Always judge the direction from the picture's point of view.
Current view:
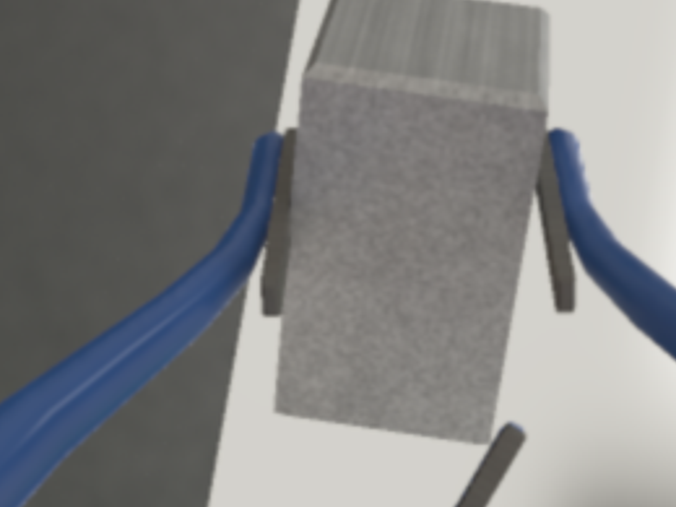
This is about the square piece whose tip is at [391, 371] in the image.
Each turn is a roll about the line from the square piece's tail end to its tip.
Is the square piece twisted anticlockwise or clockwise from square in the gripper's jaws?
Clockwise
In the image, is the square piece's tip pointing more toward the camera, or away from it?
Away
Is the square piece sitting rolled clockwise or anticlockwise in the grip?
Clockwise
